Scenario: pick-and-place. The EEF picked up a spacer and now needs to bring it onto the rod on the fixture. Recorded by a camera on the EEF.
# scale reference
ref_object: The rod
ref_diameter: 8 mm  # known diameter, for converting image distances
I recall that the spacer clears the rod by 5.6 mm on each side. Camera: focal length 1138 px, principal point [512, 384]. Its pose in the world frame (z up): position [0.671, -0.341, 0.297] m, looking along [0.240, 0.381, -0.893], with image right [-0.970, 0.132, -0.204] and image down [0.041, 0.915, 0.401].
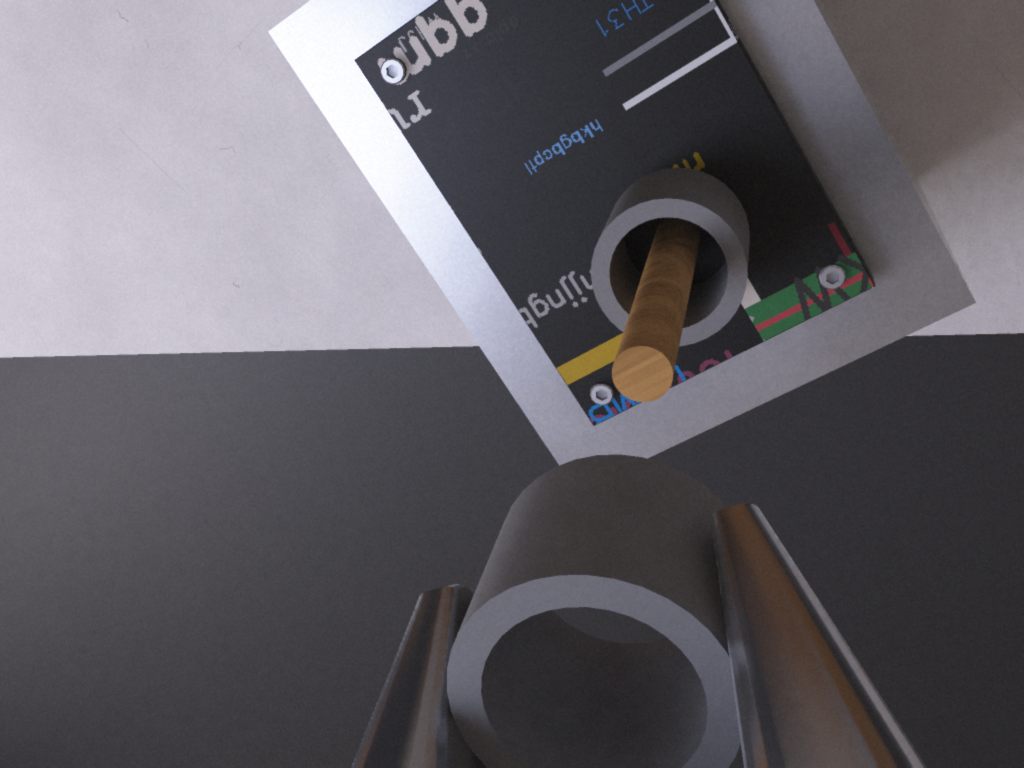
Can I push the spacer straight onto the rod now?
Yes. It's lined up and straight, so slide it straight on.

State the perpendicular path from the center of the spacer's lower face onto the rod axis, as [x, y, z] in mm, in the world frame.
[1.6, -4.3, 0.0]

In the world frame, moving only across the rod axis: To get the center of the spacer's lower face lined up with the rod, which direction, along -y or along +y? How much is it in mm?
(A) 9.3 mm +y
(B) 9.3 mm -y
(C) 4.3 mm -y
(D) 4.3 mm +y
C

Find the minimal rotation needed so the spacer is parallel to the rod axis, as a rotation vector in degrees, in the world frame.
[0, 0, 0]
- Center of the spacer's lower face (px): [622, 564]
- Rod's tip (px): [642, 374]
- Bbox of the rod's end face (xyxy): [612, 346, 672, 402]
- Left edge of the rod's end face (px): [612, 367]
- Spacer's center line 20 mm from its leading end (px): [594, 691]
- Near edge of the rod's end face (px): [648, 346]
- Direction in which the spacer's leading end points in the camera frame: [0.20, -0.40, 0.89]
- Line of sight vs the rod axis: 24 degrees
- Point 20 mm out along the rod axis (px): [624, 442]
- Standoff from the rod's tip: 39.2 mm
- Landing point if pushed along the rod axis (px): [657, 403]
